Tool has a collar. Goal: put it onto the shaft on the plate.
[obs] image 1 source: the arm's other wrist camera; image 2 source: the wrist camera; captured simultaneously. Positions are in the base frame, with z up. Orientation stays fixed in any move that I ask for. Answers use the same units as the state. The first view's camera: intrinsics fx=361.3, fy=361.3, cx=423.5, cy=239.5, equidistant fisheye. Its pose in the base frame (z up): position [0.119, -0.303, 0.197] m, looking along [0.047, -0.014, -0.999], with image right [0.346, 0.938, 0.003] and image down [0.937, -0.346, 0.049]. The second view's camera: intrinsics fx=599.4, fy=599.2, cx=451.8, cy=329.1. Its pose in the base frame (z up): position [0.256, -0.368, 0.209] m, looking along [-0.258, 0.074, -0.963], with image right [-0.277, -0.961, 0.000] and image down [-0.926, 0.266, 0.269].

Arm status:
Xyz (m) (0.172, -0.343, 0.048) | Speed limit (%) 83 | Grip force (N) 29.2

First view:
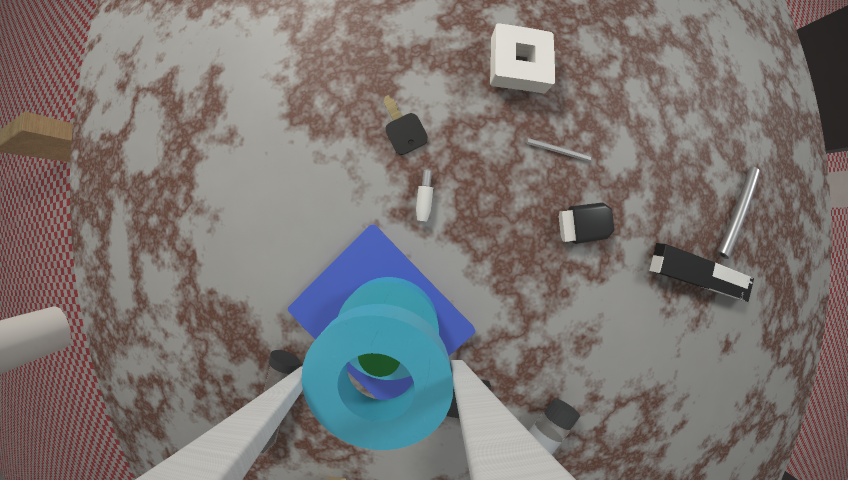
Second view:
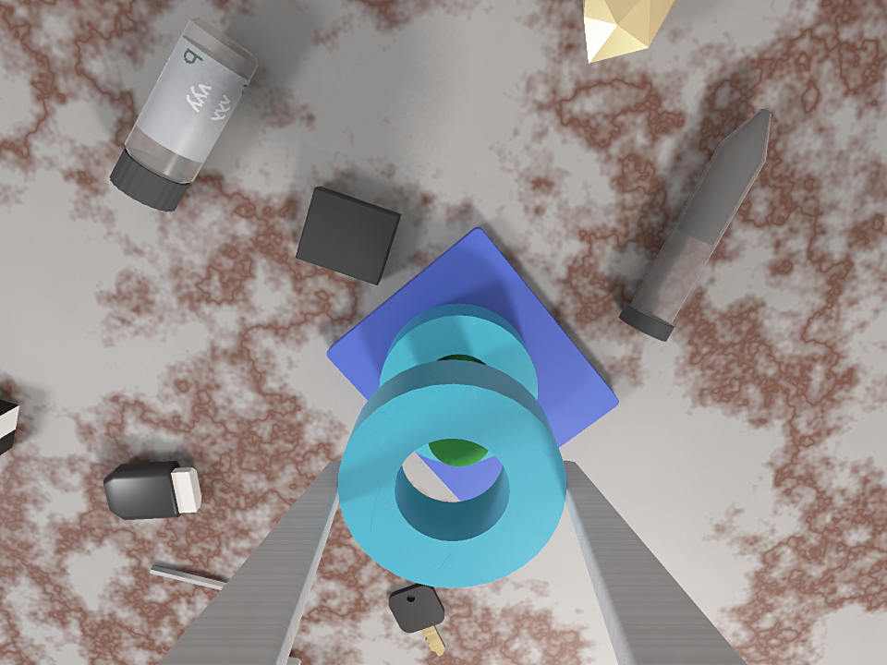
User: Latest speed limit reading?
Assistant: 83%
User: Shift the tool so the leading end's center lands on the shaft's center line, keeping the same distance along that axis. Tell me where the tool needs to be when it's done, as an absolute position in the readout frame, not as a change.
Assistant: (0.171, -0.345, 0.048)
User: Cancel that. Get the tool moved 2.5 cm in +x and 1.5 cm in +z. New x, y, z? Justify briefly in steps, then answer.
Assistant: Now at (0.172, -0.343, 0.048)
Move by (0.025, 0.000, 0.015)
x: 0.172 + 0.025 = 0.197
y: -0.343 + 0.000 = -0.343
z: 0.048 + 0.015 = 0.063
Answer: (0.197, -0.343, 0.063)
